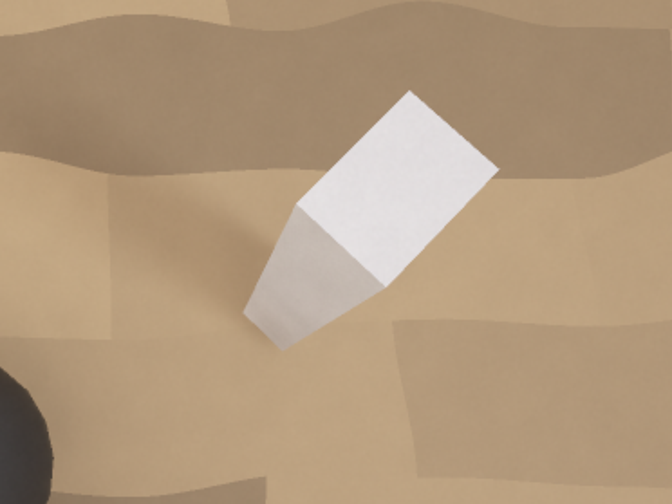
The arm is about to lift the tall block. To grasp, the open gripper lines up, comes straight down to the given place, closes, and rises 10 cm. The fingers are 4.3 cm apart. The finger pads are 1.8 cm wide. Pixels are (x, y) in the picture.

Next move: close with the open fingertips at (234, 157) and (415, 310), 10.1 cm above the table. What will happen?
It's held firmly, and lifts cleanly.
